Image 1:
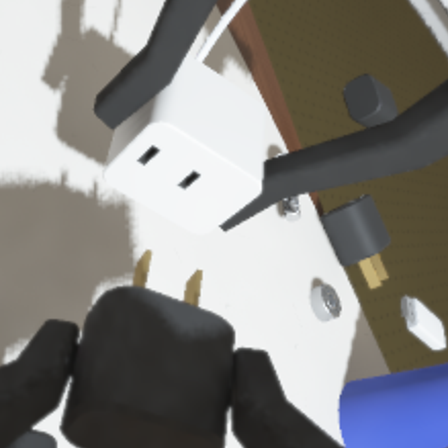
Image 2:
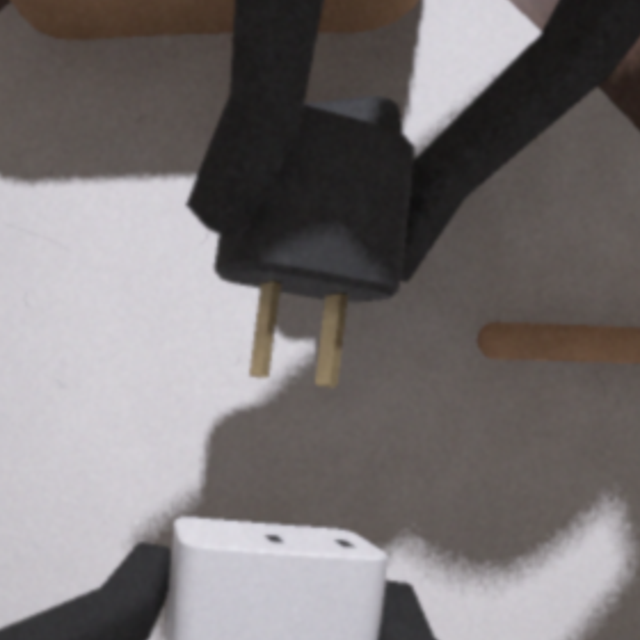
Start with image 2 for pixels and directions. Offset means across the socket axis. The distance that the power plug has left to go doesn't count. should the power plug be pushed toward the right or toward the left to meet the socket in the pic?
toward the right
